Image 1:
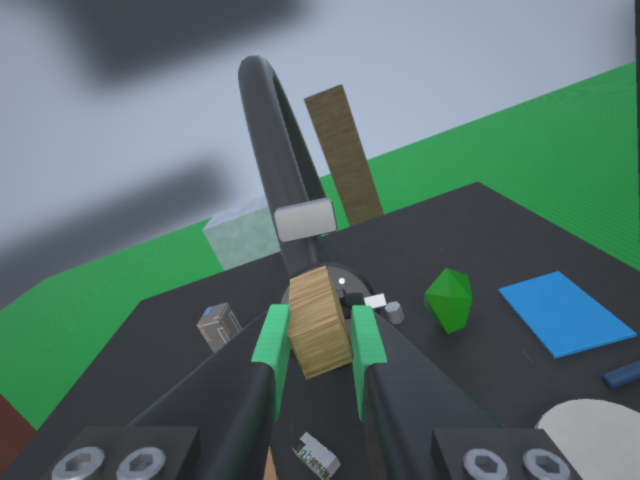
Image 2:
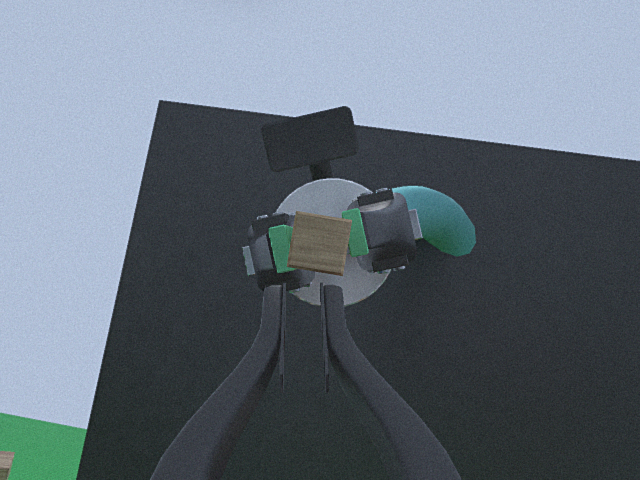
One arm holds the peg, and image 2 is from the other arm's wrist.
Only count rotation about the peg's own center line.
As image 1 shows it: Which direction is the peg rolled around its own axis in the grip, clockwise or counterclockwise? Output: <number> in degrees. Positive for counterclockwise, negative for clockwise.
21.8
